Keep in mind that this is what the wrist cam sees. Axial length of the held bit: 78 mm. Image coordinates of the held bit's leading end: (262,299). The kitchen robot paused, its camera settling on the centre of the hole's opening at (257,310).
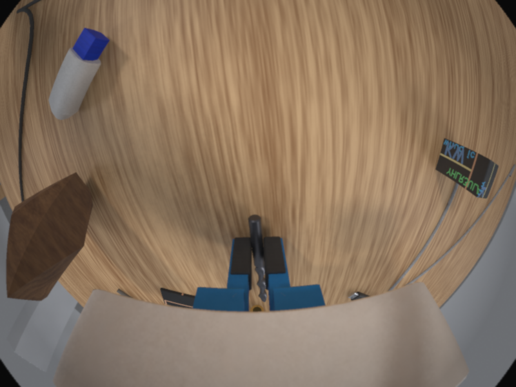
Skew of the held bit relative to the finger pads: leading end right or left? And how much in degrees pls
right, 3 degrees
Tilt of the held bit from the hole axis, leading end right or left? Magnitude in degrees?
right, 3 degrees
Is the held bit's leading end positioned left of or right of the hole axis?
right
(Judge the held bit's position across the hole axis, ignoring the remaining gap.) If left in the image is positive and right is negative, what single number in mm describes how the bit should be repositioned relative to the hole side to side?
+4.8 mm
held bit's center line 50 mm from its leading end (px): (258,256)
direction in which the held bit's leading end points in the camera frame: [0.07, 0.88, 0.47]
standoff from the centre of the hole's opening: 19.9 mm
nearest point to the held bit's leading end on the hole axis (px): (256,299)
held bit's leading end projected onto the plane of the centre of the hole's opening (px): (262,310)
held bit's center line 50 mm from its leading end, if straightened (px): (263,255)
